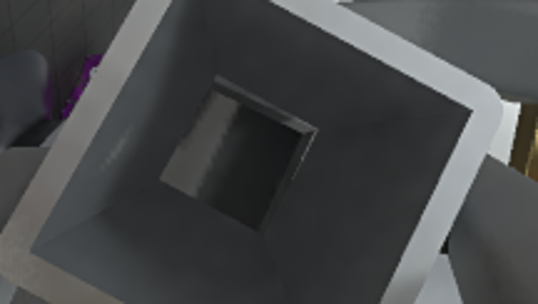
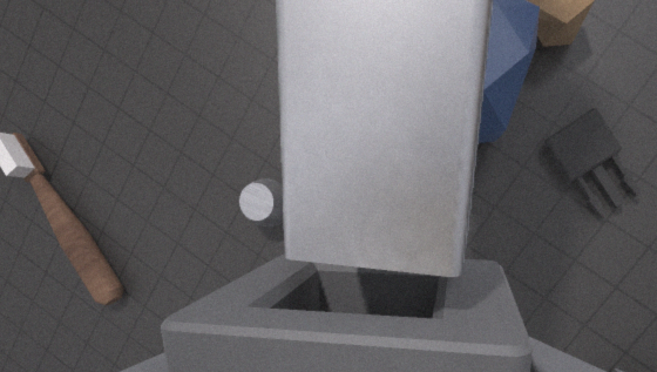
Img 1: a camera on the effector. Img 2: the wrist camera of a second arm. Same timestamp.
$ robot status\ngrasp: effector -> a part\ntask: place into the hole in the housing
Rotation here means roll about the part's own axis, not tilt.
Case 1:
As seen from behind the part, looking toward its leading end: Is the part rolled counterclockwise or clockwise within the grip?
Clockwise
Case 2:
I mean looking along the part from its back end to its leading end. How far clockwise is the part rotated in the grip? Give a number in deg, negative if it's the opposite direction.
28
